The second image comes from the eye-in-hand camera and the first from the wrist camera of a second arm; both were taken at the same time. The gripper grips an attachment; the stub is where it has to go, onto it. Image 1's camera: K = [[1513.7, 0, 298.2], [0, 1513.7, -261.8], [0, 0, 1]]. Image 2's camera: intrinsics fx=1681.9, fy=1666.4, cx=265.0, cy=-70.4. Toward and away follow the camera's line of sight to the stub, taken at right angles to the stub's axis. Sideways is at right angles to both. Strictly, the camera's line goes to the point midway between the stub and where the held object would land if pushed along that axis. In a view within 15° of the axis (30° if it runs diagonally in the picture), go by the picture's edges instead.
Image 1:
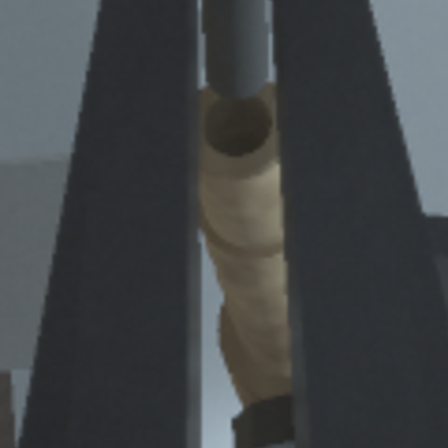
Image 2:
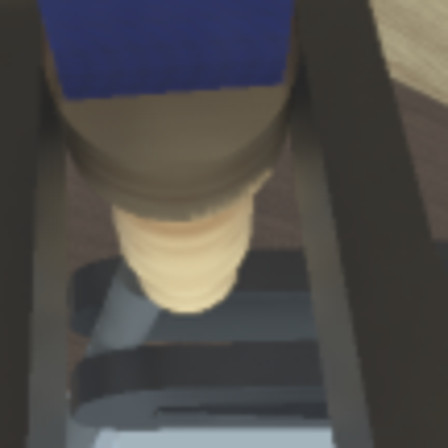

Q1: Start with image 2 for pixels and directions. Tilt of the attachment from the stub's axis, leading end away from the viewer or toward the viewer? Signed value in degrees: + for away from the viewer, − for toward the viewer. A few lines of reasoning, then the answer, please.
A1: Leading end at [187, 262]
50 mm back along its center line: [174, 85]
If it were straight, that would be at [313, 5]
The difference has a component of 122.2 px toward the viewer
At about 13.9 px/mm, that's 122.2 / 13.9 = 8.8 mm
Its rear end leans asin(8.8 / 50) = 10° that way, so its leading end points away from the viewer
Answer: 10

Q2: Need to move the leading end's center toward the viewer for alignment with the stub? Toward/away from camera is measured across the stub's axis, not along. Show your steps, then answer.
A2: Image 2: leading end at [187, 262], stub at [147, 271]
Image 1: leading end at [237, 124], stub at [236, 73]
Let g be the gap along the axis, d the offset away from image 2's camera, and s the offset to the right in image 2
s ≈ 2.9 mm
In image 2 it looks 2.1 mm out along the axis: 0.35 g + 0.94 d - 0.03 s = 2.1
In image 1 it looks 3.9 mm out along the axis: 0.63 g + 0.36 d + 0.69 s = 3.9
Solving: g = 2.1 mm, d = 1.5 mm
Answer: yes
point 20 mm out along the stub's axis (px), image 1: [241, 220]
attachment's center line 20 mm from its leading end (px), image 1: [264, 226]
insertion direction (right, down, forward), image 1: [0.00, -0.78, -0.62]
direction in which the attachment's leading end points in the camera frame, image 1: [-0.09, -0.65, -0.76]
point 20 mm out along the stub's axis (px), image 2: [182, 189]
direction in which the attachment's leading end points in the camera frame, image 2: [-0.03, 0.40, 0.92]
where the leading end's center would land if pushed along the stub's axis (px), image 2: [183, 269]
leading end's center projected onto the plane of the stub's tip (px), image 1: [236, 107]

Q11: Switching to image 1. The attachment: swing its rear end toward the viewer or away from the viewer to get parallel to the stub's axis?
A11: toward
